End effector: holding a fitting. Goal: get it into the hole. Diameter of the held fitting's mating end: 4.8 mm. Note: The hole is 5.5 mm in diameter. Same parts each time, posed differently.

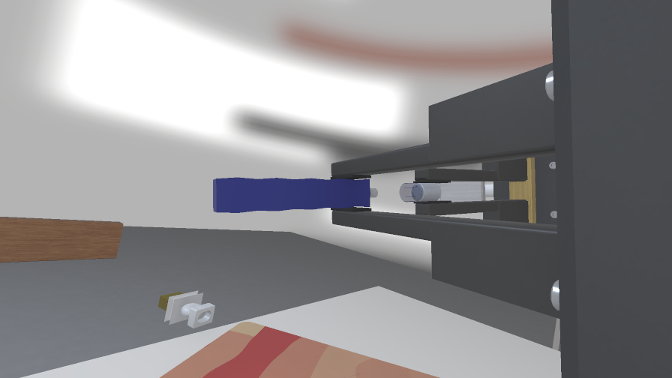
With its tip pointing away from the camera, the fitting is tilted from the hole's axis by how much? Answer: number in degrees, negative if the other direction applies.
0
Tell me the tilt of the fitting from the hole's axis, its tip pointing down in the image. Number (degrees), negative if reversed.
0

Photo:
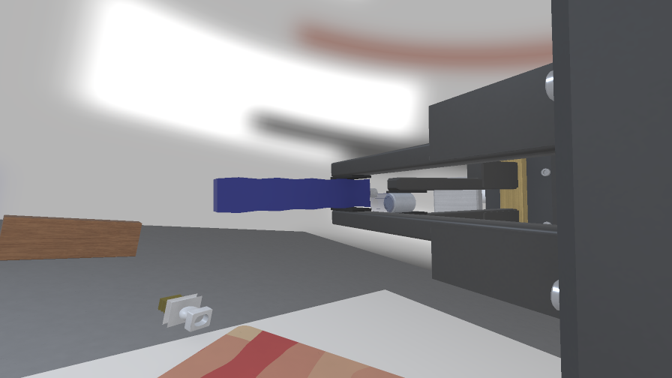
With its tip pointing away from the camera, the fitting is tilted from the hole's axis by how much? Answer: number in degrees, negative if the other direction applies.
4
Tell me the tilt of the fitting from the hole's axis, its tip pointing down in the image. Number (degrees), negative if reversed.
0

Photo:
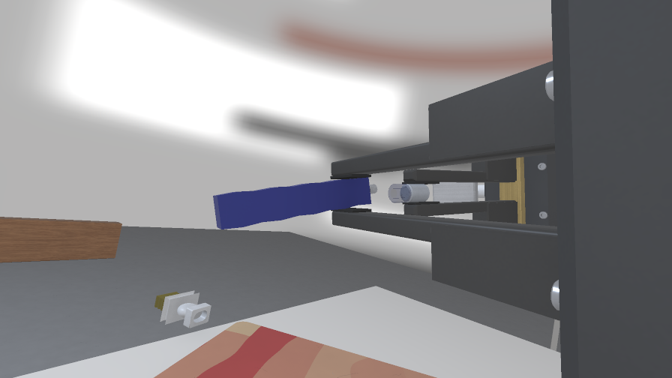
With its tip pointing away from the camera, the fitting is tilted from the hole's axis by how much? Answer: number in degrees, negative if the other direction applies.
2
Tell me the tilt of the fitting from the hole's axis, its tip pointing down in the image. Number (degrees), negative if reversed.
-6
